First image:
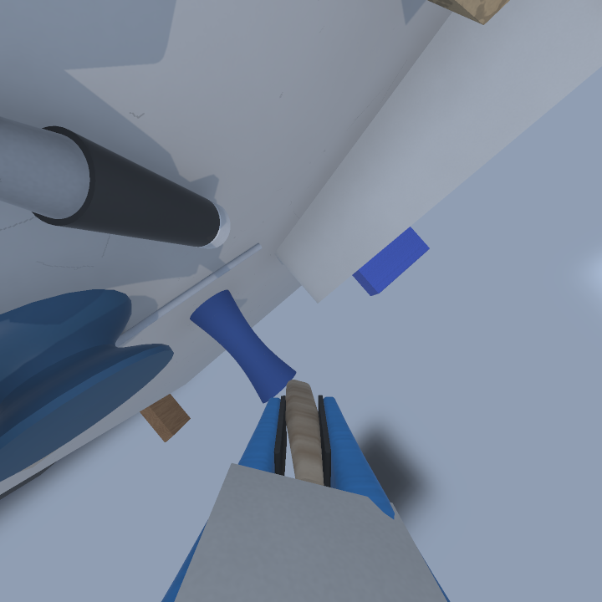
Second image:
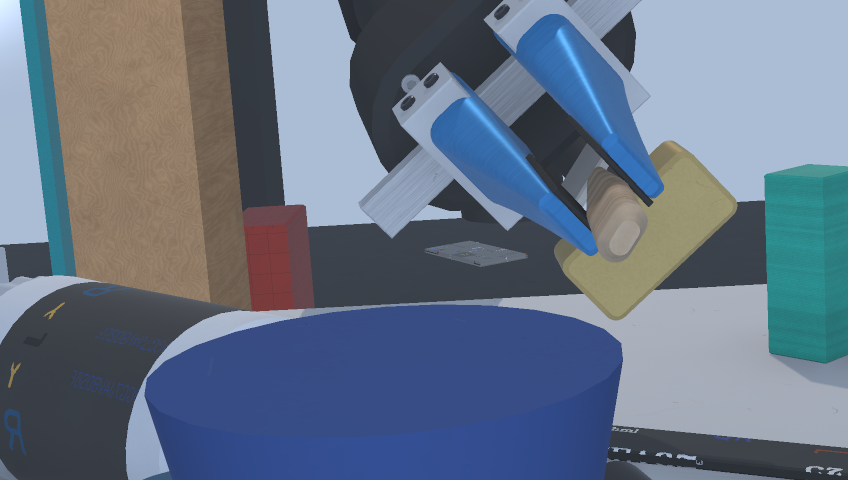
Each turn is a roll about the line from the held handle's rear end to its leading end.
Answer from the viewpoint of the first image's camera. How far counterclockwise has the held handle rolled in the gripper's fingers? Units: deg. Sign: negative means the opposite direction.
-15

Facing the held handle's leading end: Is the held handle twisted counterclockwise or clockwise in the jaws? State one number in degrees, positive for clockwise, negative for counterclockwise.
-15

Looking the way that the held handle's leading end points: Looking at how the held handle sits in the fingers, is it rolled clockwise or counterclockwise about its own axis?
clockwise
